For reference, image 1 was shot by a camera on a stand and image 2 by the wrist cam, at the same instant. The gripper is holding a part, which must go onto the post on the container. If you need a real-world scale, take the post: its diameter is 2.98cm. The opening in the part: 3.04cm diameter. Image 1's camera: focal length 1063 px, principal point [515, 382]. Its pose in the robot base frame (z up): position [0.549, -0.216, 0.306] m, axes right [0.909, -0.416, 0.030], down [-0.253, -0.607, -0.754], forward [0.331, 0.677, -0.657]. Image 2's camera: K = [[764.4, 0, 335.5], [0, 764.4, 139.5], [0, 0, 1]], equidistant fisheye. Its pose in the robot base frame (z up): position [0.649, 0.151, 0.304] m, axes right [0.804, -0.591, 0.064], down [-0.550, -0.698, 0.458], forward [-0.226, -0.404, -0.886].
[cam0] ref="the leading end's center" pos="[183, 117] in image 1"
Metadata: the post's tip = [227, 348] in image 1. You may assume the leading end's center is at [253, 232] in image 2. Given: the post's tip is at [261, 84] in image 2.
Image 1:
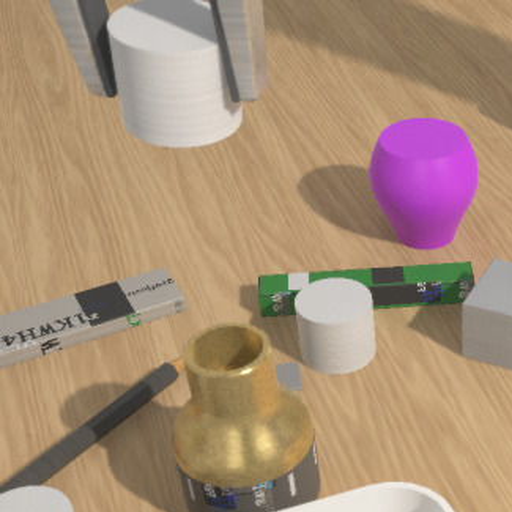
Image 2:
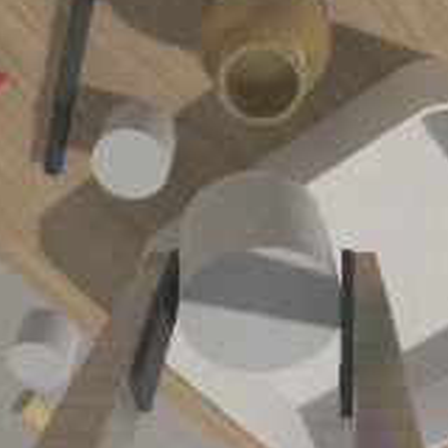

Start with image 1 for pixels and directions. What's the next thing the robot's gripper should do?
Swing the part's rear end 4 degrees to the left and 3 degrees further from the camera, pivoting on its leading end. Then push it straight on.
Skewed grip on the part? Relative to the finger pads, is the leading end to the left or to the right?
Left
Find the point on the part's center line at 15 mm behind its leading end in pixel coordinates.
[177, 69]
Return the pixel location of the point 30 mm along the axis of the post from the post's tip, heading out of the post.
[213, 276]
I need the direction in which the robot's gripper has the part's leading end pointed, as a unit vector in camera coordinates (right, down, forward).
[-0.11, 0.73, 0.68]
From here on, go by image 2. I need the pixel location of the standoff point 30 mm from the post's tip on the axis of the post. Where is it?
[258, 125]
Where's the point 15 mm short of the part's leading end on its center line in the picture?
[257, 273]
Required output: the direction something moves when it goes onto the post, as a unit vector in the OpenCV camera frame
[-0.06, -0.46, 0.89]
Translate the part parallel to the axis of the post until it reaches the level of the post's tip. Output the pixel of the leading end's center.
[261, 84]
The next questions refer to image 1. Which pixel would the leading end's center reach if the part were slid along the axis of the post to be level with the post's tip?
[227, 348]
